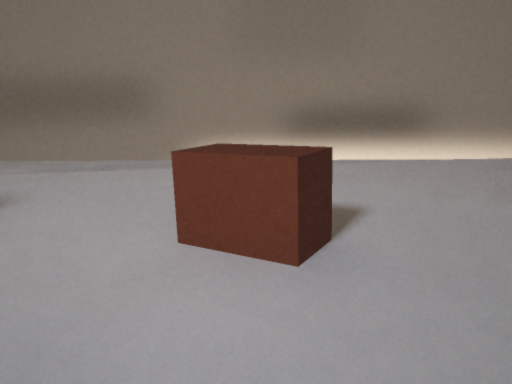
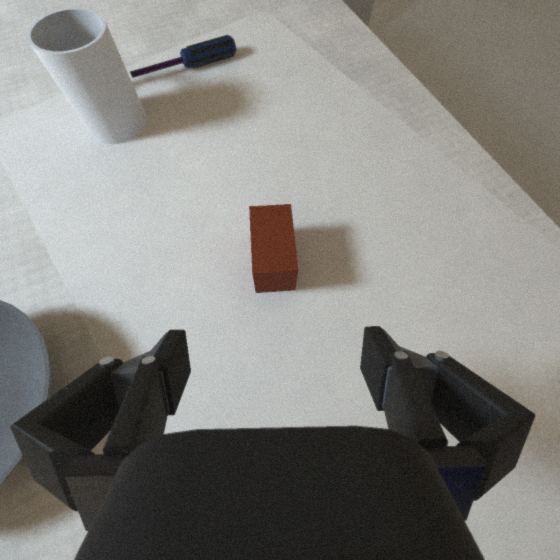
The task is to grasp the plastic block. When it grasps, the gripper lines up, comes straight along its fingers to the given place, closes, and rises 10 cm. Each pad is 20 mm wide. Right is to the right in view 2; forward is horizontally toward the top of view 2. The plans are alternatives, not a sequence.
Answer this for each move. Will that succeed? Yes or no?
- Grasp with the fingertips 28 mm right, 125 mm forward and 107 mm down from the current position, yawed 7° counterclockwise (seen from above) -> No
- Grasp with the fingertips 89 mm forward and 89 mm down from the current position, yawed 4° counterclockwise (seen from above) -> Yes
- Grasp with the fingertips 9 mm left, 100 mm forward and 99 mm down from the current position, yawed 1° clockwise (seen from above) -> Yes
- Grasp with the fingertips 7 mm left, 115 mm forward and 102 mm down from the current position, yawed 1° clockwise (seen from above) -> Yes
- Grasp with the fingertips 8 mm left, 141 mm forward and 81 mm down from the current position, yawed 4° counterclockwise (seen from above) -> No
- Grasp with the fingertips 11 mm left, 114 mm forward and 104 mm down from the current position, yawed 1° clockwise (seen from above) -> Yes
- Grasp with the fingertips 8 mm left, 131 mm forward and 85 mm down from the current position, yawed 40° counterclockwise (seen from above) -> No
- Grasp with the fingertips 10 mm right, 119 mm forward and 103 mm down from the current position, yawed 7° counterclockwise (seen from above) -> Yes
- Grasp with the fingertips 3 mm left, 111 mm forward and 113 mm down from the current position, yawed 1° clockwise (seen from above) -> Yes
